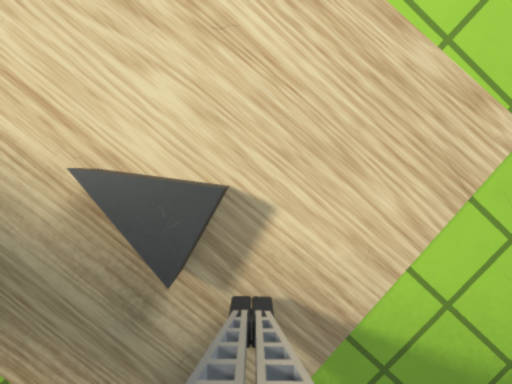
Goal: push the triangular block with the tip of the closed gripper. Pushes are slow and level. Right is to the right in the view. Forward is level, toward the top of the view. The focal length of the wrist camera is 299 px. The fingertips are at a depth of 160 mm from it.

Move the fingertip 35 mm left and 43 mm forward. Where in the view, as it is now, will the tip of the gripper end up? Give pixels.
(185, 229)

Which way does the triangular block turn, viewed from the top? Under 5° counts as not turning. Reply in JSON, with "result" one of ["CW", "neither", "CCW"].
{"result": "neither"}

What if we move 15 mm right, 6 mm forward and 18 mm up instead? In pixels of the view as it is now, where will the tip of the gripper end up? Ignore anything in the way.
(283, 313)
